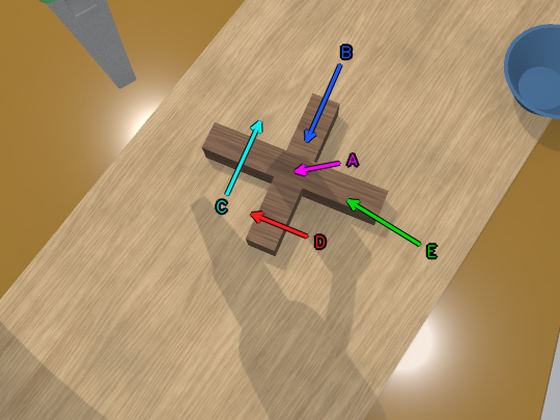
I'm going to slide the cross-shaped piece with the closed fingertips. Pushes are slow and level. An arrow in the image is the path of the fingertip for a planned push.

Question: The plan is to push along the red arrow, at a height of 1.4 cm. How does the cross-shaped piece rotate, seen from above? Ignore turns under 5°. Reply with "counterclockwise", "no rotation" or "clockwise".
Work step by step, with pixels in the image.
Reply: The push goes from (306, 236) to (252, 214).
In the image, it goes mostly left.
The center of mass is at (294, 173).
The push's line passes below the center of mass.
Pushing left, below the center of mass, turns it clockwise.
Answer: clockwise
